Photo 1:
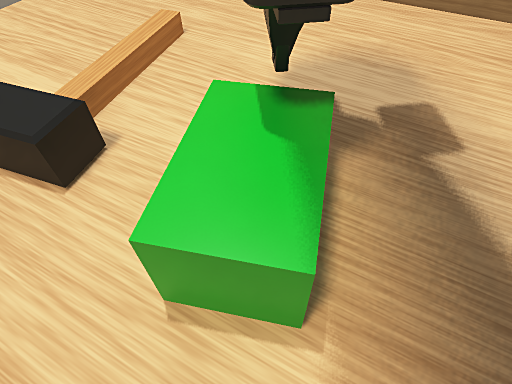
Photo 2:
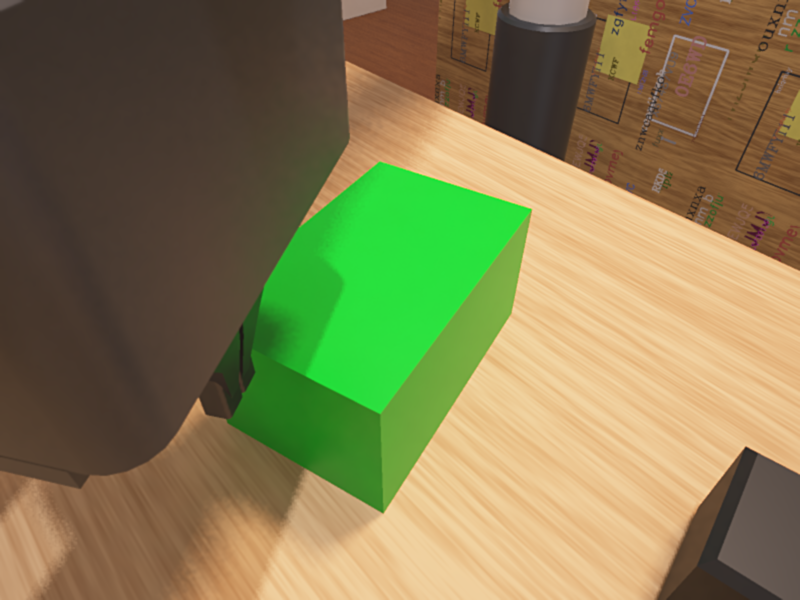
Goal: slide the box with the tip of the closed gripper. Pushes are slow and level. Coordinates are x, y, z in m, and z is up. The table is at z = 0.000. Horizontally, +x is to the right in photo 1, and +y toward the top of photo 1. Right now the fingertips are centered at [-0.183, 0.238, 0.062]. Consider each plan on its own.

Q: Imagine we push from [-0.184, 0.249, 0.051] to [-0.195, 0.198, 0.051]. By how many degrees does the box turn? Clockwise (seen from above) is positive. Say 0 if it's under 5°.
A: 0

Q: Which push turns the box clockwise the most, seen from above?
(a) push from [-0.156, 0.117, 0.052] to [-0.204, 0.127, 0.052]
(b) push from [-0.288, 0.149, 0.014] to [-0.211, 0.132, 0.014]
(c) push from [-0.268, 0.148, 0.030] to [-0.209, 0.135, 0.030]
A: (a)
